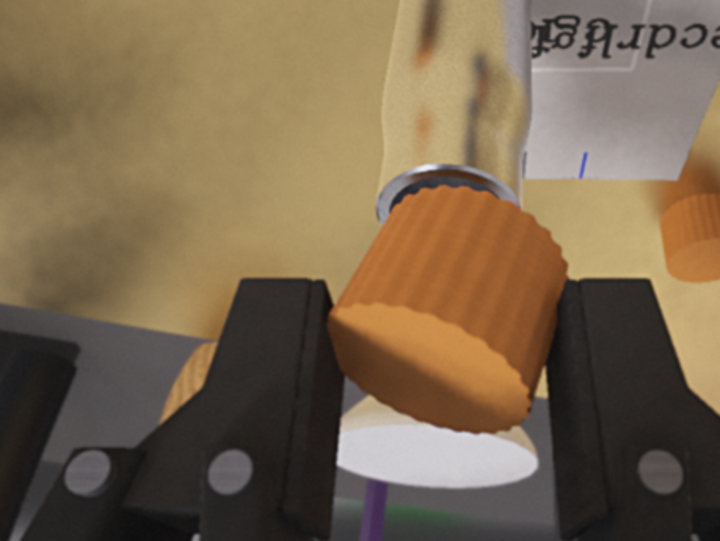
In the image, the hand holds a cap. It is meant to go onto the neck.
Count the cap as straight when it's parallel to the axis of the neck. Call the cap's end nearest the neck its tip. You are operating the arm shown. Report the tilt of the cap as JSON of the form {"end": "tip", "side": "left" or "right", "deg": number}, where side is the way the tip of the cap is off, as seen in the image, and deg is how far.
{"end": "tip", "side": "right", "deg": 16.6}
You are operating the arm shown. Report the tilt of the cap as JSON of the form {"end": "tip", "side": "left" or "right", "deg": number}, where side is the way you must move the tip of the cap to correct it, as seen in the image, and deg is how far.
{"end": "tip", "side": "left", "deg": 16.6}
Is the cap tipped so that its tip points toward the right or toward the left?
Its tip points toward the right.
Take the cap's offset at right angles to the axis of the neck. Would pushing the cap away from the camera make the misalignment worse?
No
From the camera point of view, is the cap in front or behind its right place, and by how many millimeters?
In front, 5.3 mm
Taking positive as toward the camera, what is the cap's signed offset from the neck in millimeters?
+5.3 mm
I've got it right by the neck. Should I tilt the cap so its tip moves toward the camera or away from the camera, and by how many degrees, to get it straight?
Tip toward the camera, 5.5°
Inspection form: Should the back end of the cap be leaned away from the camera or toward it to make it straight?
The back end should be leaned 5.5° away from the camera.
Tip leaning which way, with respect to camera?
Away from the camera.
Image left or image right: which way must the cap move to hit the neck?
Image left
